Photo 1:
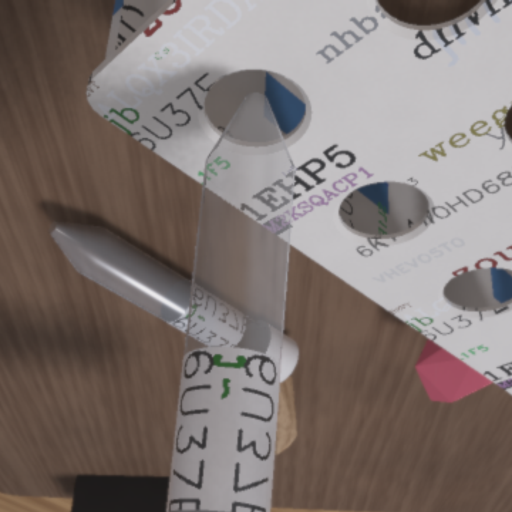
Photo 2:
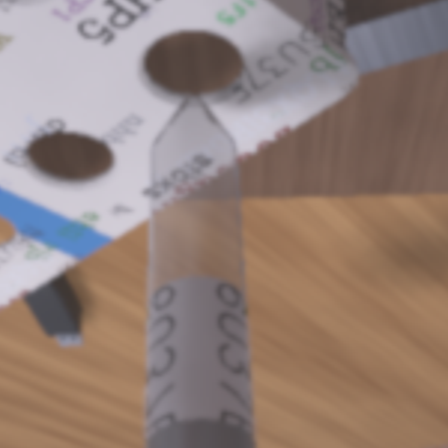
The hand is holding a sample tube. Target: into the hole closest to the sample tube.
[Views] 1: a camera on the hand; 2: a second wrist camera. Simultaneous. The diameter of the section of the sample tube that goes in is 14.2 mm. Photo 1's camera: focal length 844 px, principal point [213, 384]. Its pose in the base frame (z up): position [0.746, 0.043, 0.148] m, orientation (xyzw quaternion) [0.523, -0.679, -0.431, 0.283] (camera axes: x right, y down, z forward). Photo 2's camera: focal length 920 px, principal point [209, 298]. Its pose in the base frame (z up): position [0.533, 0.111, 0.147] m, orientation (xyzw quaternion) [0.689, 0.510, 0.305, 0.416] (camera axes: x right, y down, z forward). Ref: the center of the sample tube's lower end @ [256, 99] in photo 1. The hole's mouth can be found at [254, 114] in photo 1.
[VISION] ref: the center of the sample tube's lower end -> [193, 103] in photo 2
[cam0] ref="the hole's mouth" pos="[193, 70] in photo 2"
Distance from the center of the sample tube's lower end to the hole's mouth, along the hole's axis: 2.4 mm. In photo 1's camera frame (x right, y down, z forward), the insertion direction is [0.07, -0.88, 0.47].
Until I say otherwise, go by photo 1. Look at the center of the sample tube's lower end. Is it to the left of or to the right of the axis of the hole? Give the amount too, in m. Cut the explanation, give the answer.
0.000 m
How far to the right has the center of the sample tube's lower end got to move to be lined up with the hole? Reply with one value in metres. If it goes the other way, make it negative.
0.000
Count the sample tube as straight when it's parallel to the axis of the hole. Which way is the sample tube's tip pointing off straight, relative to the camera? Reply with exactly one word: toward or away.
toward
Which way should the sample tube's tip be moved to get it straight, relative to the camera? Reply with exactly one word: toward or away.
away
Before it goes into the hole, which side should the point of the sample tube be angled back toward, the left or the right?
It should be angled back toward the left.
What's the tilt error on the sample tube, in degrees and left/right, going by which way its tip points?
1.6° right
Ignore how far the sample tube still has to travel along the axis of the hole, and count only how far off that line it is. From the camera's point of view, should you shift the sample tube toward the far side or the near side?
The far side
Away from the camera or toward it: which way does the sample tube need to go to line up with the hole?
away
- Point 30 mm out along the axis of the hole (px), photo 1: [245, 259]
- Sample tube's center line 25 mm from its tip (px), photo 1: [243, 239]
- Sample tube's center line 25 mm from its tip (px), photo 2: [195, 206]
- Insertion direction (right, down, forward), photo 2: [0.00, -0.88, 0.47]
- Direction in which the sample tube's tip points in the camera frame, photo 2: [-0.02, -0.78, 0.62]
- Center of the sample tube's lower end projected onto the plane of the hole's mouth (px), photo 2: [193, 92]
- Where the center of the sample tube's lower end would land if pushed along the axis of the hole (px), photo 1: [256, 88]
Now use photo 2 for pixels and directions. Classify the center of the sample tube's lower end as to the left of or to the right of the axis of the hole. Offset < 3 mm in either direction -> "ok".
ok
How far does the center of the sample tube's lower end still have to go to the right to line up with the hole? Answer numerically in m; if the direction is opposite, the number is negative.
0.000
